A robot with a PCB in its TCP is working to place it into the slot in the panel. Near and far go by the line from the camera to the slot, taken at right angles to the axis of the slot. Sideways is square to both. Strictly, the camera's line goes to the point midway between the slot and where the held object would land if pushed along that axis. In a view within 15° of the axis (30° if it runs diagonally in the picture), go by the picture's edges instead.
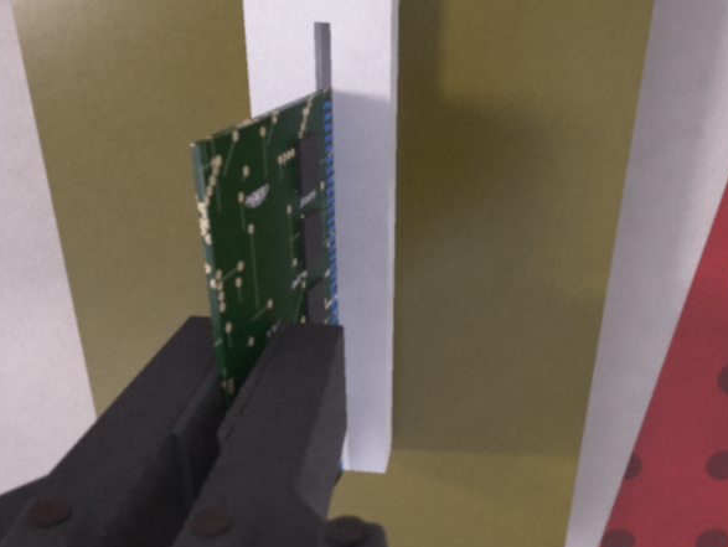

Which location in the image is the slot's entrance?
(328, 256)

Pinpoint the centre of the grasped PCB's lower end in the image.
(334, 305)

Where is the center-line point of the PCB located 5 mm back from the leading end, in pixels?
(326, 314)

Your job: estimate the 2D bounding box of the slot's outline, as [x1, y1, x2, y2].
[313, 25, 339, 432]

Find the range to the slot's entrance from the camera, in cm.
16.8 cm

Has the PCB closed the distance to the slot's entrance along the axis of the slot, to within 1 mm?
yes

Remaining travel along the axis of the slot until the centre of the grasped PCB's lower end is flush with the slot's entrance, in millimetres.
0.7 mm

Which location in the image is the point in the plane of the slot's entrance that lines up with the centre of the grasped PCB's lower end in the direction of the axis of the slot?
(335, 303)

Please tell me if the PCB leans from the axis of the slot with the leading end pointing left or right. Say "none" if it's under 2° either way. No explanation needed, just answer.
right

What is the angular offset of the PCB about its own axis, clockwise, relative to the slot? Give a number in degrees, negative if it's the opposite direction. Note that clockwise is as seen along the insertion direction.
-1

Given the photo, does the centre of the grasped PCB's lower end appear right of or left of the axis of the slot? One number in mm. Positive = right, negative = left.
5.8

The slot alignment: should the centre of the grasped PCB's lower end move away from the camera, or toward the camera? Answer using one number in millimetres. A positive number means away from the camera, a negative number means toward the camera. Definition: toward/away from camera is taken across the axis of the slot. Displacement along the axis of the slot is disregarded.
-9.1

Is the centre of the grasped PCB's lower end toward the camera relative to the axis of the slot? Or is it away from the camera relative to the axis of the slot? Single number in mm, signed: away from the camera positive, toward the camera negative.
9.1
